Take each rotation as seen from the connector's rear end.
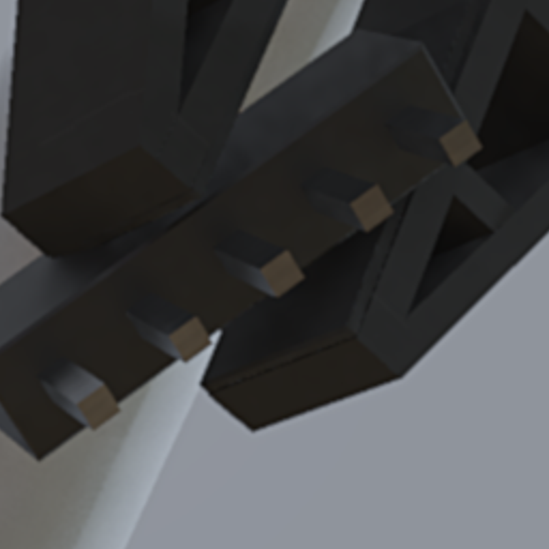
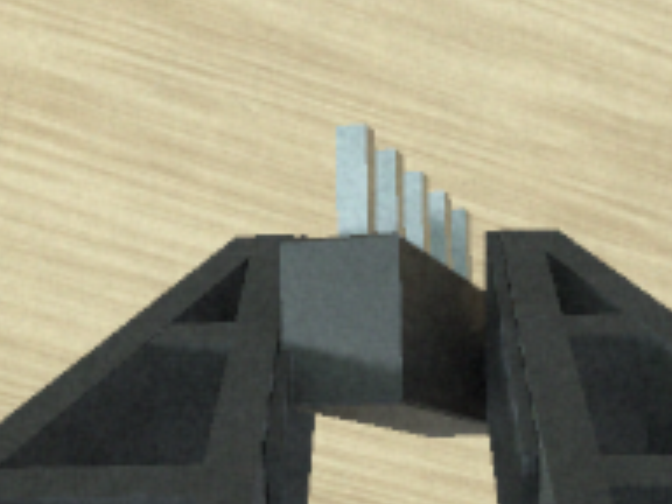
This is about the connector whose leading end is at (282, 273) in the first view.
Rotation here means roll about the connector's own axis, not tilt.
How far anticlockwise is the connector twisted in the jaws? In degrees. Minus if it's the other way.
16

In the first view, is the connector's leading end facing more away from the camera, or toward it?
Toward
